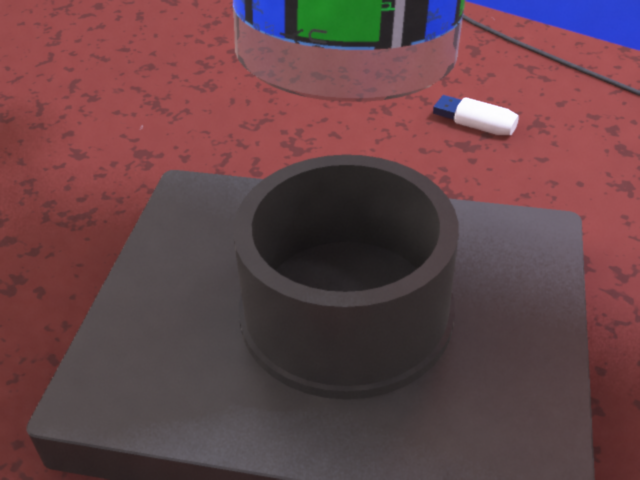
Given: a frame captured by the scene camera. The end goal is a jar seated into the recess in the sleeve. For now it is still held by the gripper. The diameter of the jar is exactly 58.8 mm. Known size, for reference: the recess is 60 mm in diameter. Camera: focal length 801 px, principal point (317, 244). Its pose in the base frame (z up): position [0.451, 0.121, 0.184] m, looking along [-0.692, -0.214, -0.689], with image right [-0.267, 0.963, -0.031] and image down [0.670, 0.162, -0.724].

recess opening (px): (345, 222)
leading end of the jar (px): (345, 55)
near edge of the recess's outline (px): (345, 291)
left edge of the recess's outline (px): (251, 223)
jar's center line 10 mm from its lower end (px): (347, 18)
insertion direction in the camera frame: [0.03, 0.72, 0.69]
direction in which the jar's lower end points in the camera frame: [-0.03, 0.80, 0.60]
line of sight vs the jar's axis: 67°
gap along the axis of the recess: 60 mm
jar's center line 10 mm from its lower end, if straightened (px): (345, 20)
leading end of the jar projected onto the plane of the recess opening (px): (346, 222)

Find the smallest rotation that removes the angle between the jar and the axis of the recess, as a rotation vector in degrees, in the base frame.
[1, 7, 0]

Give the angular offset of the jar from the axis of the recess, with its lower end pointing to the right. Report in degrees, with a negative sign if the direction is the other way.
-3

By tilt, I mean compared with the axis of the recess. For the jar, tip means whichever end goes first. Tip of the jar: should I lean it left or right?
Right.

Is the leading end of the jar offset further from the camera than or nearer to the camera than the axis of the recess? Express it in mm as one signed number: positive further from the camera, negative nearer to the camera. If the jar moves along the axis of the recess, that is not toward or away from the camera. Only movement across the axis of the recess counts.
0

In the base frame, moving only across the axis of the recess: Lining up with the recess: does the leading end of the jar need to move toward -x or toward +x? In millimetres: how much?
0 mm

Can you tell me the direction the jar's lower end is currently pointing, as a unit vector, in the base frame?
[0.13, -0.02, -0.99]

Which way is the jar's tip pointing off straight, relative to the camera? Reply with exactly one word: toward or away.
toward

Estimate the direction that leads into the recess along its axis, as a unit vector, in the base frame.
[0.00, 0.00, -1.00]
